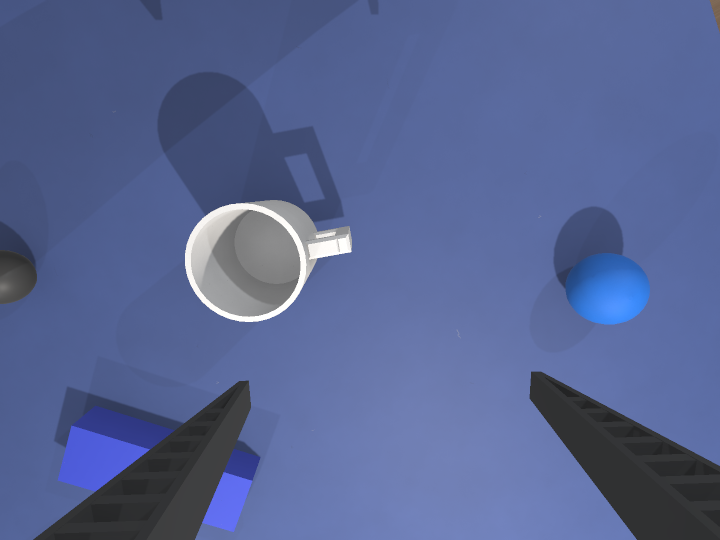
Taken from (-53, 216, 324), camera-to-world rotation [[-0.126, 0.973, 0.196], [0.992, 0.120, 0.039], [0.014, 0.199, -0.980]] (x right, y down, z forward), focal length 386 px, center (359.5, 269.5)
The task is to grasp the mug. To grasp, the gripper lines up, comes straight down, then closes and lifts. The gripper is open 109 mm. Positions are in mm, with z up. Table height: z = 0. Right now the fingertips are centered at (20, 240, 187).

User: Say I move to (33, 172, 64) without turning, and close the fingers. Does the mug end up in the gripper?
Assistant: No

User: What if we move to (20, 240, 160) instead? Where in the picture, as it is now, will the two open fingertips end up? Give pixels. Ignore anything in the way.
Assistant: (265, 364) and (504, 356)

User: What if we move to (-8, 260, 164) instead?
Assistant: (314, 315) and (565, 307)
